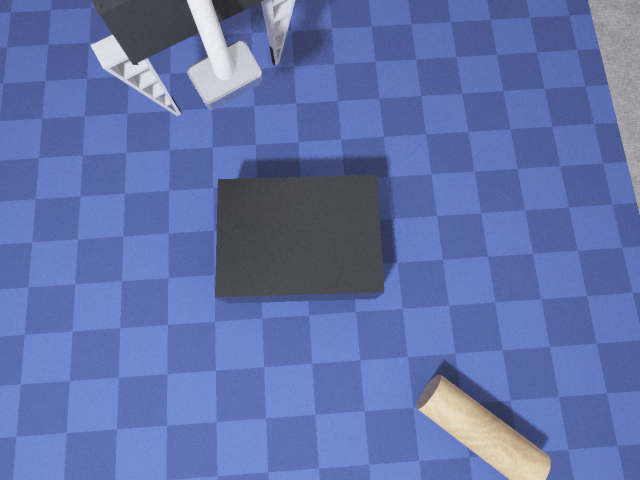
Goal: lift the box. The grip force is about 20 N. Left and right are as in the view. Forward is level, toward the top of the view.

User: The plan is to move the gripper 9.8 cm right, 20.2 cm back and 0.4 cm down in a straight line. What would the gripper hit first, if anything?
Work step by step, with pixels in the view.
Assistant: Path of the gripper's tip: [227, 87] to [327, 292]
Height above the table: 6.0 cm to 5.6 cm
After 8.9 cm, a finger hits the box at [217, 191].
Answer: The box
